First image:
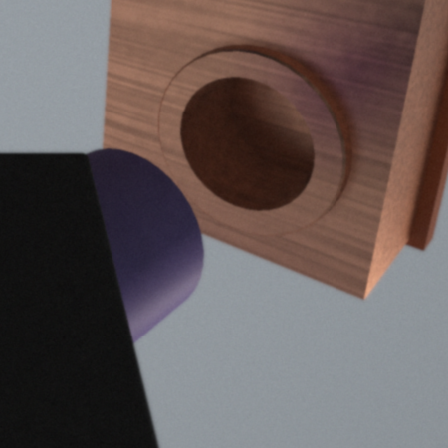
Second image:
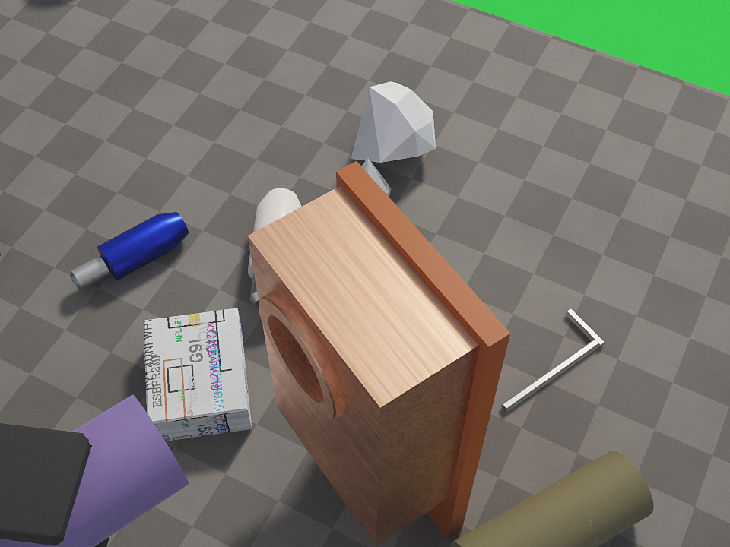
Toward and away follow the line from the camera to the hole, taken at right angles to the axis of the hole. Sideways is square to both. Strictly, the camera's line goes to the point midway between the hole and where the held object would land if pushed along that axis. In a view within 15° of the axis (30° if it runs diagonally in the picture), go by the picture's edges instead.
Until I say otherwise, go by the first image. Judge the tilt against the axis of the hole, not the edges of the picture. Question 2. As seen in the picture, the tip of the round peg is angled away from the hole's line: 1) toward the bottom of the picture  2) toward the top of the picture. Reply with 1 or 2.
1

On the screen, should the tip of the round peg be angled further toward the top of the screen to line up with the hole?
Yes

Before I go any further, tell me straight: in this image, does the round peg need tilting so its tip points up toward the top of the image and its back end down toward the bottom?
Yes
